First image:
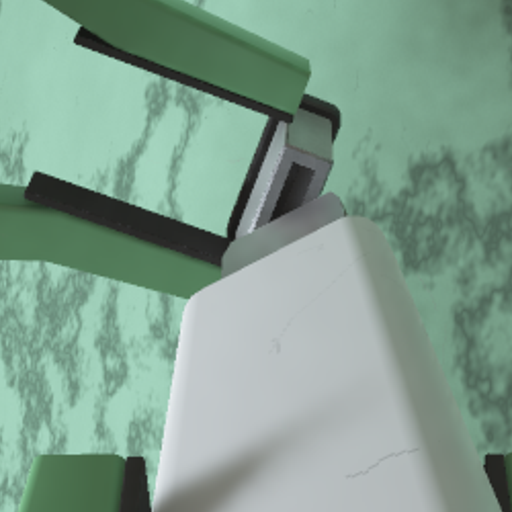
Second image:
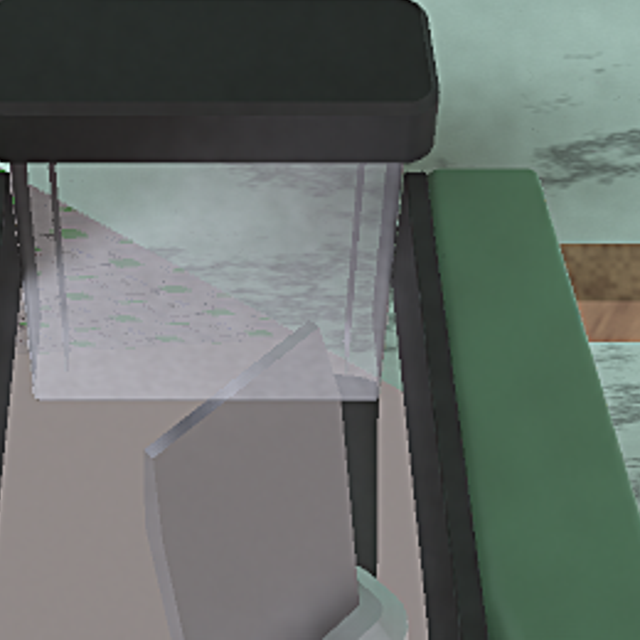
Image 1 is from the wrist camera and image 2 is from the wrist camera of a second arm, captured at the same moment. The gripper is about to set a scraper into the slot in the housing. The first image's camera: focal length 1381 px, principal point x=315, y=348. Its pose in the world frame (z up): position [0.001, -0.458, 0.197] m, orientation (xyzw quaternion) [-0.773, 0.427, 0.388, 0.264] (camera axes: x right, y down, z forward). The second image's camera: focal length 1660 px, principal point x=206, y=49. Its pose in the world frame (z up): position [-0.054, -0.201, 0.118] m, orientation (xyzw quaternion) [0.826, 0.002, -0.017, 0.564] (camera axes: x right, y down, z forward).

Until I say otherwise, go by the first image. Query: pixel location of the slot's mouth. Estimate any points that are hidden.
x=279, y=226
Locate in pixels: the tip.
x=282, y=219
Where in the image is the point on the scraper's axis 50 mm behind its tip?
x=294, y=329
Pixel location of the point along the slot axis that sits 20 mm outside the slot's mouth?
x=276, y=278
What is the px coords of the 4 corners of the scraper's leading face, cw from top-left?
x=231, y=242, x=330, y=191, x=333, y=197, x=234, y=248
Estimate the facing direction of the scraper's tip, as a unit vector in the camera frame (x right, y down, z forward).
[-0.05, -0.30, 0.95]
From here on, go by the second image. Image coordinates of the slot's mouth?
x=206, y=359
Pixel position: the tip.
x=234, y=386
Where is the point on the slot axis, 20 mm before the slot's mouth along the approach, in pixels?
x=206, y=536
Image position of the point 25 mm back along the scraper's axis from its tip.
x=266, y=593
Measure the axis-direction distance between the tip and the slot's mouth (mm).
2.5 mm
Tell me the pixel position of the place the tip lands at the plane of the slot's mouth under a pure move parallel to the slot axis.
x=234, y=362
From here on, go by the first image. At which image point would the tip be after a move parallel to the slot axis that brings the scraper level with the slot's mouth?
x=282, y=214
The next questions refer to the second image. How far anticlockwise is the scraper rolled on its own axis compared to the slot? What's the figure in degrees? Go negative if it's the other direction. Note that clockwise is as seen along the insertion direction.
-41
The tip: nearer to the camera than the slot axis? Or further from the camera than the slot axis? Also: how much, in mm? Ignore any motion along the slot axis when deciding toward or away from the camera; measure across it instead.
Nearer, 0.2 mm
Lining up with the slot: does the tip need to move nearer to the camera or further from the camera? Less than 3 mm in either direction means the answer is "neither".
neither
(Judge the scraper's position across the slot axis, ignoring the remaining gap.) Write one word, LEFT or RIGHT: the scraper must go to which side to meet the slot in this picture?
LEFT
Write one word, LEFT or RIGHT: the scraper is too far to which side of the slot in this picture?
RIGHT
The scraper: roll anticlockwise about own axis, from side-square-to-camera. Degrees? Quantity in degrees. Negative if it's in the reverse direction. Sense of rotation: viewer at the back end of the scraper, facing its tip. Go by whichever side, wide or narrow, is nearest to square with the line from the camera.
-35
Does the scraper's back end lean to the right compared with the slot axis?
Yes
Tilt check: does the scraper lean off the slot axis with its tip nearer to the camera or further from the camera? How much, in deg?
0°
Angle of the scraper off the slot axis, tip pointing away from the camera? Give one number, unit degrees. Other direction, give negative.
0
